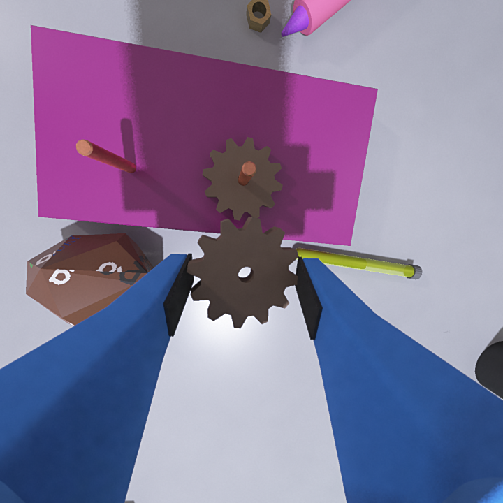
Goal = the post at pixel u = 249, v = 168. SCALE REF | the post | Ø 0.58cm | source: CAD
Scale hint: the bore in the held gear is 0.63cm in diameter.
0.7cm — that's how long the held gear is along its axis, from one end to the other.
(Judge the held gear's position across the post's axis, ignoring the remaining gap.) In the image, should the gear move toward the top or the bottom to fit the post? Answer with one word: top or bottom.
top
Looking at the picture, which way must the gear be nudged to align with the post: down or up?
Up
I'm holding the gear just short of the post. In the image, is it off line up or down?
down
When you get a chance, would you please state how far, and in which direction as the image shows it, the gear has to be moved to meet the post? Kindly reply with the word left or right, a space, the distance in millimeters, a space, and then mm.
right 2.9 mm
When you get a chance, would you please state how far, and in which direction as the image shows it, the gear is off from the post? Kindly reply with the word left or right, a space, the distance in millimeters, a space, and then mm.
left 2.9 mm
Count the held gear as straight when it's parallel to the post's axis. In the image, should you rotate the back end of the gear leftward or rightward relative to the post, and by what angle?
Leftward, 6°
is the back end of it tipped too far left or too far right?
right
